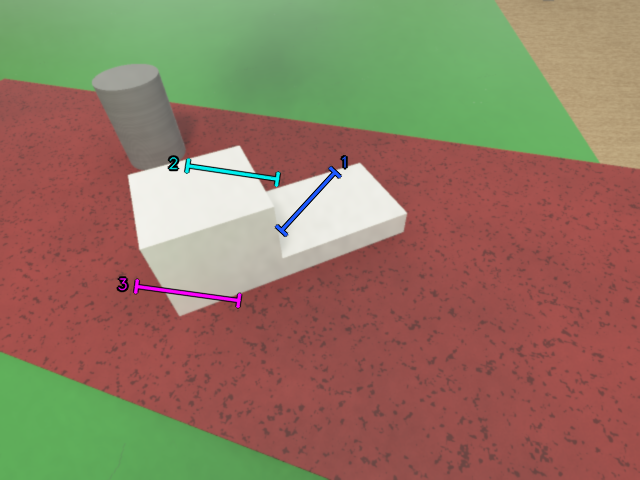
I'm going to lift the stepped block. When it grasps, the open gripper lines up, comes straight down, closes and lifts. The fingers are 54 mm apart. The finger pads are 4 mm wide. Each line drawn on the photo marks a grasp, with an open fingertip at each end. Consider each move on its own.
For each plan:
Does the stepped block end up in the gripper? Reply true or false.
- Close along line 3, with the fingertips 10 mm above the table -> false
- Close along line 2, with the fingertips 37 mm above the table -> false
